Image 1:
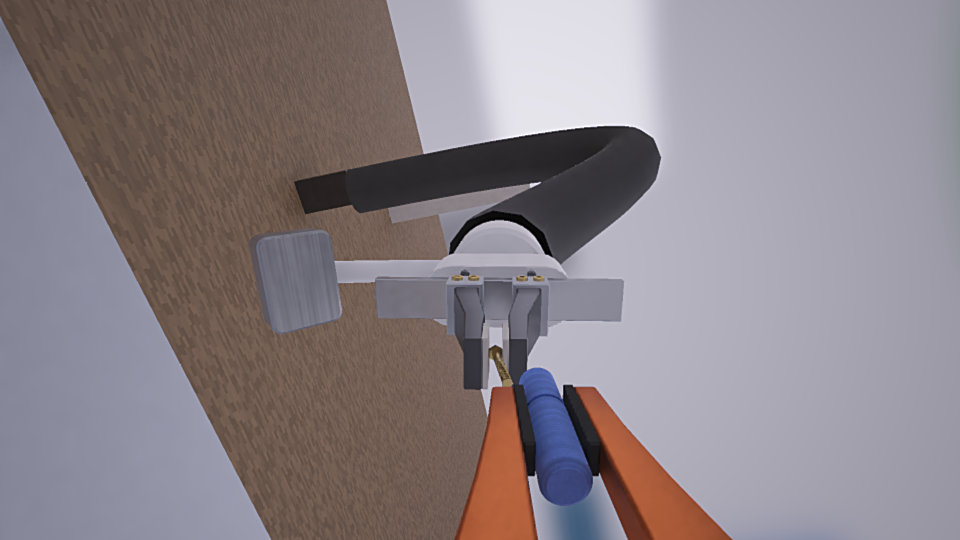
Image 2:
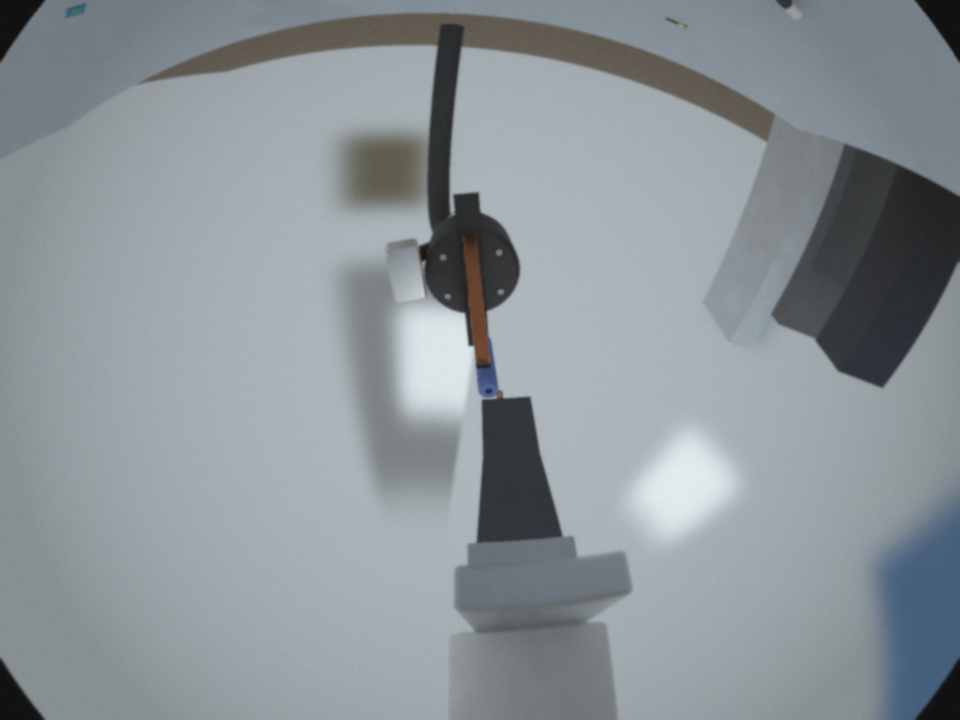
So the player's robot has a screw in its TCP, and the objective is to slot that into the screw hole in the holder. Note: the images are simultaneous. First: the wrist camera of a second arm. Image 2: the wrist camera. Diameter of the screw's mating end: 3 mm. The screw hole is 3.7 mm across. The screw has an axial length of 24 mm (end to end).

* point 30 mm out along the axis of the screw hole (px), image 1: x=525, y=346
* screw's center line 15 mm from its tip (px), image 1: x=499, y=362

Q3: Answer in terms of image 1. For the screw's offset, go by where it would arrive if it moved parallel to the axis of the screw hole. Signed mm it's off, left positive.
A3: 8.0 mm

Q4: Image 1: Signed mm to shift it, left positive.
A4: -8.0 mm
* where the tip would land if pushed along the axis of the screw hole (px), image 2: x=497, y=378
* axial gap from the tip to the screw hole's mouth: 9.3 mm

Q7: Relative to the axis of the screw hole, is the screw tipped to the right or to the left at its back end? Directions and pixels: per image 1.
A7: left

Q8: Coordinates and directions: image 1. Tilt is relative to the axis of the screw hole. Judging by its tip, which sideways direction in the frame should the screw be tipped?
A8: Left
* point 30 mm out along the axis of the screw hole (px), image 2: x=494, y=441
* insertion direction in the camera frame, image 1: [0.00, 0.18, -0.98]

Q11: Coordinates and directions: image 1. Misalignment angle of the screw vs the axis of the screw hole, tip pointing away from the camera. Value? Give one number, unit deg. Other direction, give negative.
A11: 4

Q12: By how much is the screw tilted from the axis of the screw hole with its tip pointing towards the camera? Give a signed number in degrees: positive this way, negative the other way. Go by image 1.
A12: -4
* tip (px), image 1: x=507, y=383

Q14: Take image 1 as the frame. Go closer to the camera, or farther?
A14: Closer.

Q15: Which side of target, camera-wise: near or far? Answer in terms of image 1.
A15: Far.
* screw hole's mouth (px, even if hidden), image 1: x=536, y=383
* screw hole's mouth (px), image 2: x=488, y=391
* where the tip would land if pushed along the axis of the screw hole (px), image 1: x=509, y=398
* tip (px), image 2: x=499, y=392

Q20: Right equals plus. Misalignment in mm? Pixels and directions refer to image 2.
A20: 4.6 mm

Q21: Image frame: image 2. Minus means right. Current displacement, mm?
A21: -4.6 mm

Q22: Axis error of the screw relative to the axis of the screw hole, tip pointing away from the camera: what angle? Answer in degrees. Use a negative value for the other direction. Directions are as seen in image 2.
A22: 7

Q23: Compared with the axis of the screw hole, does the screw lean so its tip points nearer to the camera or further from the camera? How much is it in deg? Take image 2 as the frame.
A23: 7° further
